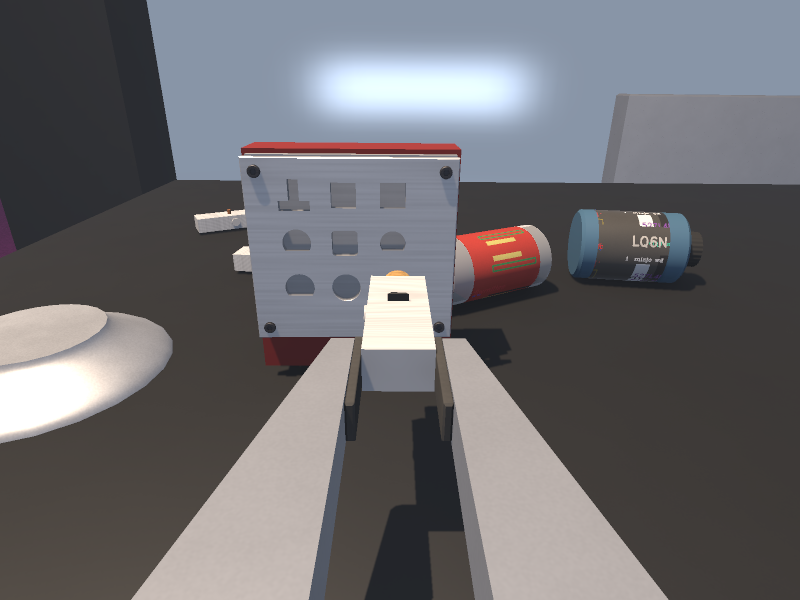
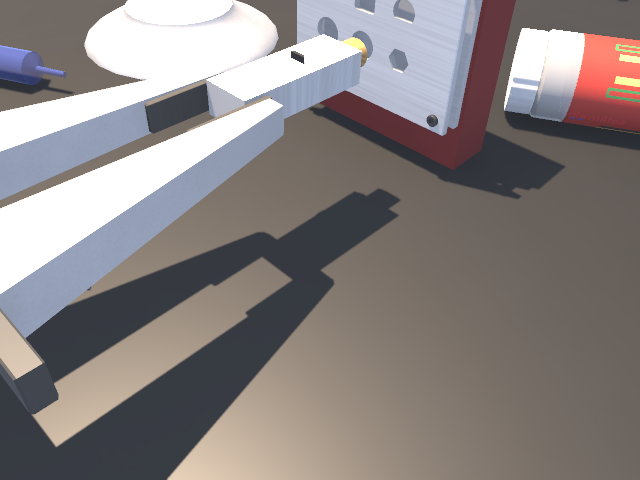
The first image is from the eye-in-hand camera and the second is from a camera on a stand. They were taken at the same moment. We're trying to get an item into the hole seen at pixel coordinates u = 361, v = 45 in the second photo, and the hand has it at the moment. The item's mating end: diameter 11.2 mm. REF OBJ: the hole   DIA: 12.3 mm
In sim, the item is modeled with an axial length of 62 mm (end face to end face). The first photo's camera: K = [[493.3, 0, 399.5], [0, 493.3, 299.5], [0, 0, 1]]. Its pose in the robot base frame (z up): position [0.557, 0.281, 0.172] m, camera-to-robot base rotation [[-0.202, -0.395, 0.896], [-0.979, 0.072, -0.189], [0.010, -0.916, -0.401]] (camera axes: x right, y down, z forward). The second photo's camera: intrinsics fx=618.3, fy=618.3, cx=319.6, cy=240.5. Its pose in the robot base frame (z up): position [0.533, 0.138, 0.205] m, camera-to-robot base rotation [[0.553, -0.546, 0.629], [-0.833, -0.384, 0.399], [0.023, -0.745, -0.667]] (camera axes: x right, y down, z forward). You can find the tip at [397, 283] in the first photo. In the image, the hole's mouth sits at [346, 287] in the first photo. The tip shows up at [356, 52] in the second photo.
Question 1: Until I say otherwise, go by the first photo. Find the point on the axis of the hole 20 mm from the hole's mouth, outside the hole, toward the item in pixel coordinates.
[342, 306]
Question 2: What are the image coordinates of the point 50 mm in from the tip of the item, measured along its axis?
[398, 347]
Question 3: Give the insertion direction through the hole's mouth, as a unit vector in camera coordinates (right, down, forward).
[-0.02, -0.40, 0.92]
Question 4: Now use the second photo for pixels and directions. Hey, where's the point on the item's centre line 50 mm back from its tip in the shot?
[255, 95]
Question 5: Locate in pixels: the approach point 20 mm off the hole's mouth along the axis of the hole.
[330, 59]
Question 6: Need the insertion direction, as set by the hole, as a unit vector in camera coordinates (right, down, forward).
[0.69, -0.47, 0.55]
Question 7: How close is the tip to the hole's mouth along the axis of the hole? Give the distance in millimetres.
29 mm
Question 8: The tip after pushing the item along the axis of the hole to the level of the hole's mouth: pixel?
[405, 30]
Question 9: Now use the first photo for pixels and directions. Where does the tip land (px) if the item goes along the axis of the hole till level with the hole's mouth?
[396, 258]
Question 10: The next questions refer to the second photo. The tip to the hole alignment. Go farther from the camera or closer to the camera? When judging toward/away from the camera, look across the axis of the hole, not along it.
Farther
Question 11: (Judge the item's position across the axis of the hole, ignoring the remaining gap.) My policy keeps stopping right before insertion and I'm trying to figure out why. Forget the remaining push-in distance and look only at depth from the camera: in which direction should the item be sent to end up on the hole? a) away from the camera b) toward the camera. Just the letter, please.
a
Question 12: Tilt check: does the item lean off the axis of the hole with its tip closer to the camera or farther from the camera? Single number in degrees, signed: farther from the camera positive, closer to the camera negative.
0
